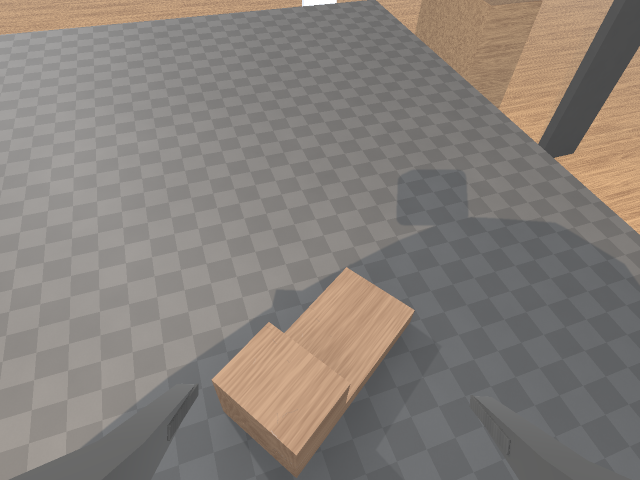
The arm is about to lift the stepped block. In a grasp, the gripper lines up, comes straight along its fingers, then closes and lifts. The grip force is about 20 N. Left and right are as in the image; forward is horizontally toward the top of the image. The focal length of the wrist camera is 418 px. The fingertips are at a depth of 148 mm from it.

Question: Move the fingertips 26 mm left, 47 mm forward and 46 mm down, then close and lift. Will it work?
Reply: No

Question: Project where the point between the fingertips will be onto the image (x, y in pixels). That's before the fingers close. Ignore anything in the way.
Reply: (275, 336)

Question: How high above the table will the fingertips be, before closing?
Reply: 47 mm

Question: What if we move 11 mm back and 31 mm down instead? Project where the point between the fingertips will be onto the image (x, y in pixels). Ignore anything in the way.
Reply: (330, 452)

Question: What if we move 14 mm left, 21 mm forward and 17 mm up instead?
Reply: (297, 318)

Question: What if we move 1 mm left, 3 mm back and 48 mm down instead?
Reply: (325, 443)

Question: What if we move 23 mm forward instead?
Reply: (333, 336)

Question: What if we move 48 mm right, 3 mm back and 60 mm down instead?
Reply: (429, 451)

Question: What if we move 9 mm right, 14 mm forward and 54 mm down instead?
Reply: (344, 408)

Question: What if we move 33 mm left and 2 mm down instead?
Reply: (240, 395)

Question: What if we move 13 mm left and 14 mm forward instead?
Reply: (298, 356)
